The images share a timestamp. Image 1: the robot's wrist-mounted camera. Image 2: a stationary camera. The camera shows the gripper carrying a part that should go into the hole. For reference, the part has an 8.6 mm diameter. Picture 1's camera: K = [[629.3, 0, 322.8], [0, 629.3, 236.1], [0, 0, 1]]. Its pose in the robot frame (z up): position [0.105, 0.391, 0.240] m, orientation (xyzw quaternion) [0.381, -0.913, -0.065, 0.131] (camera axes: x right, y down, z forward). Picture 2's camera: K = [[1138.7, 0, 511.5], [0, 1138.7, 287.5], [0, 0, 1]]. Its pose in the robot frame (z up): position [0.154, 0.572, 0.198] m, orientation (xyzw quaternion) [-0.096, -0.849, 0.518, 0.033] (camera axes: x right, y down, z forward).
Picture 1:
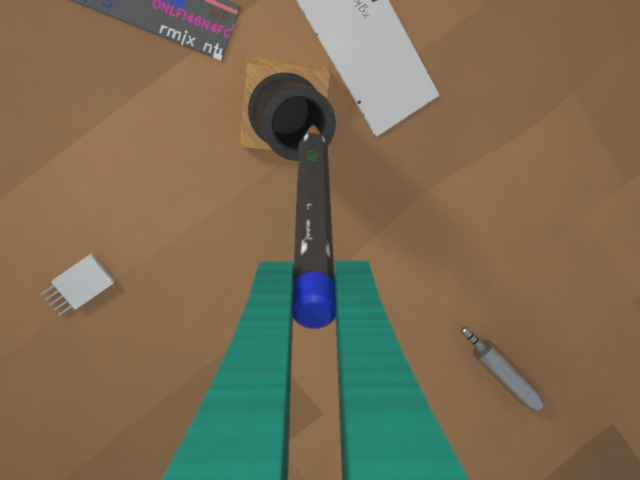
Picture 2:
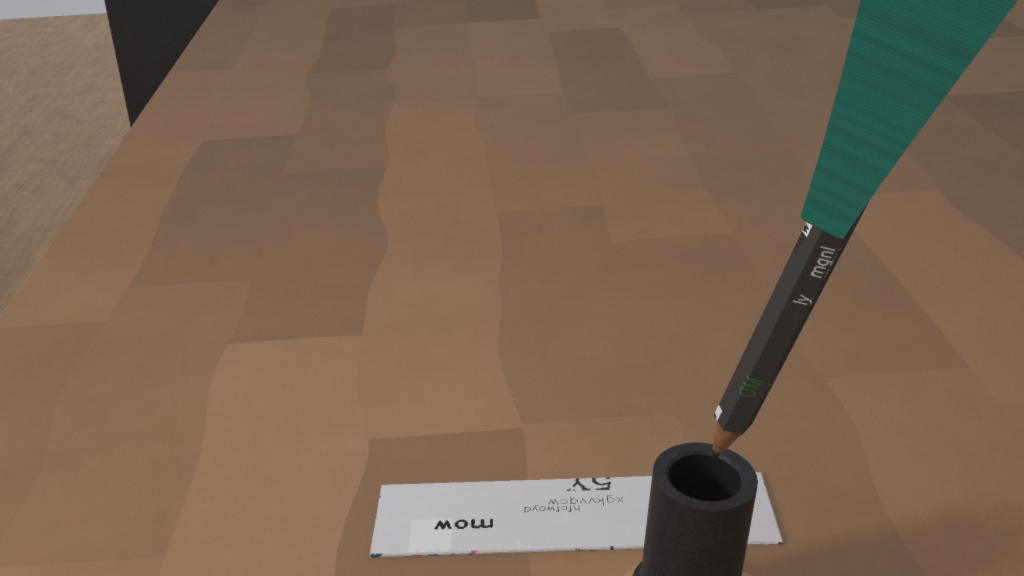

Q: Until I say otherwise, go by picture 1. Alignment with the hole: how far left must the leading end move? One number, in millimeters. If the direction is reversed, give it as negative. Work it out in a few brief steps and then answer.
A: Leading end at (313, 125), hole at (299, 124)
Gap along the axis ≈ 2.2 mm
Pushed straight in, it lands at (312, 124)
Its miss has a component of 12.7 px right
Scale that way ≈ 3.12 px/mm
Offset = 12.7 / 3.12 = 4.1 mm
=> 4.1
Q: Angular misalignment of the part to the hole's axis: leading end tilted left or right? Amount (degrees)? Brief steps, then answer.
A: Leading end at (313, 125)
50 mm back along its center line: (313, 204)
If it were straight, that would be at (347, 154)
The difference has a component of 31.8 px left
At about 4.03 px/mm, that's 31.8 / 4.03 = 7.9 mm
Its back end leans asin(7.9 / 50) = 9° that way, so its leading end points right
=> 9 degrees right
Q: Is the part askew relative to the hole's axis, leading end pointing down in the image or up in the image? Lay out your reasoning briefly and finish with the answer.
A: Leading end at (313, 125)
50 mm back along its center line: (313, 204)
If it were straight, that would be at (347, 154)
The difference has a component of 51.0 px down in the image
At about 4.01 px/mm, that's 51.0 / 4.01 = 12.7 mm
Its back end leans asin(12.7 / 50) = 15° that way, so its leading end points up in the image
=> up
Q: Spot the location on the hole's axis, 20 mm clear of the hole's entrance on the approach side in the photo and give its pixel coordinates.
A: (309, 134)
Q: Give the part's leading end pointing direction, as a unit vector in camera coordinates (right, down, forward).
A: [-0.02, -0.54, 0.84]
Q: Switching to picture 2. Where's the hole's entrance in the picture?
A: (705, 475)
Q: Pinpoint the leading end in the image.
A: (713, 458)
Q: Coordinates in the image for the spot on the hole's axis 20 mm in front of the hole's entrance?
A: (715, 403)
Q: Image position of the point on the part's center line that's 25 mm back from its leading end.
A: (747, 390)
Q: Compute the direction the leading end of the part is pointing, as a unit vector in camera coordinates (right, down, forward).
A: [-0.16, 0.68, 0.71]
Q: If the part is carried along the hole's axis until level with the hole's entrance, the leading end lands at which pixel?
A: (712, 465)
